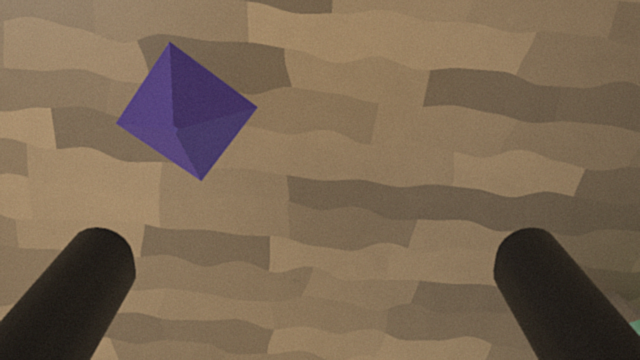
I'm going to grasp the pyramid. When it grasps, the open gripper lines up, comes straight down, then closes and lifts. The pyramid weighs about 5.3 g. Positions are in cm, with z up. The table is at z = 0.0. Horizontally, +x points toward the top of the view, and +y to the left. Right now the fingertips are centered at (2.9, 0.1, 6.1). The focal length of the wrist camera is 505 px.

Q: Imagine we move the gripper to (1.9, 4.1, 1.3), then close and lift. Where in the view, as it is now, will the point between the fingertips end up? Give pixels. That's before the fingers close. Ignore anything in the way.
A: (190, 205)

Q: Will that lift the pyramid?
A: No
